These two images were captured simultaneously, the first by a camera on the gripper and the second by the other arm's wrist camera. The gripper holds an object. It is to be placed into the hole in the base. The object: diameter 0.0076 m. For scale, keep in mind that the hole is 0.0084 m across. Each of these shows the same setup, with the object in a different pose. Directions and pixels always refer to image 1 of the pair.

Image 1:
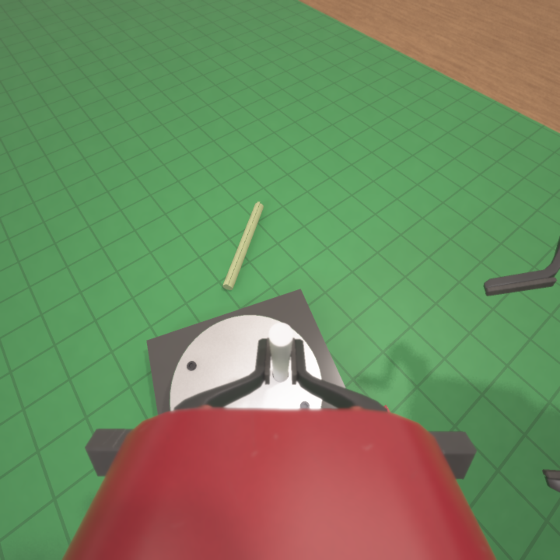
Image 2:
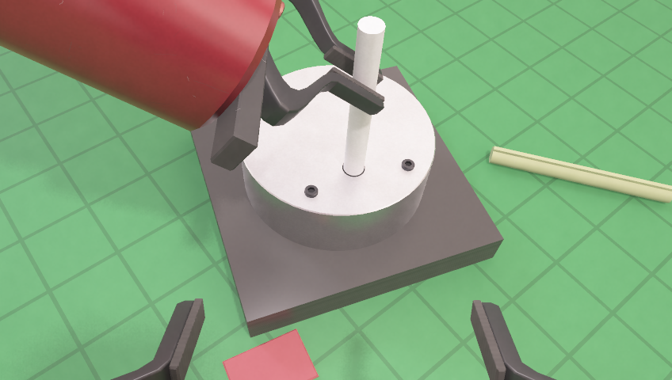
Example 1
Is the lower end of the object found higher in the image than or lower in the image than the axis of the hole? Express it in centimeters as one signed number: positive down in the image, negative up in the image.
0.00

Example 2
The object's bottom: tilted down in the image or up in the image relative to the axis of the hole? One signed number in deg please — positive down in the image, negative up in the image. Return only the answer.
0.0

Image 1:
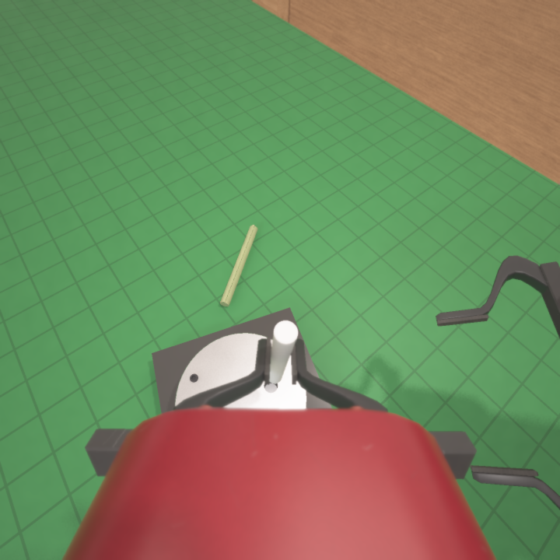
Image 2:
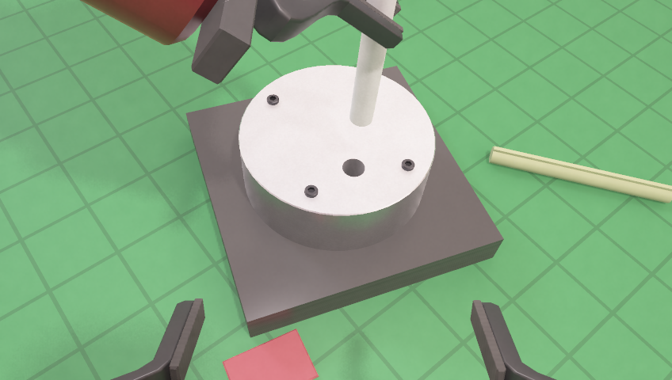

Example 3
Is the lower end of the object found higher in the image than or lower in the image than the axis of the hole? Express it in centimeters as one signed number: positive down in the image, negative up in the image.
-0.01

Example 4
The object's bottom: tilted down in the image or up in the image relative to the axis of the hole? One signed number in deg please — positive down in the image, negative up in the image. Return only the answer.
1.4

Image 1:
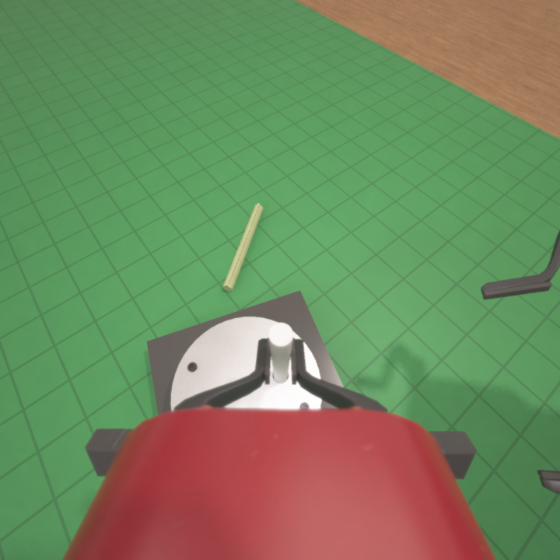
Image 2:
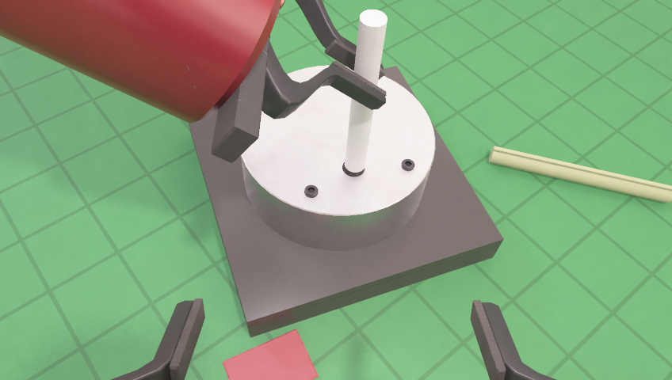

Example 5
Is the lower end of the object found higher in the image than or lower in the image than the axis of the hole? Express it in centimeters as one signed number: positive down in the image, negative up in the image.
-0.03

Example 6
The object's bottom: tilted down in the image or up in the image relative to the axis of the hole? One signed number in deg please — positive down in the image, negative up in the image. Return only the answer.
0.1
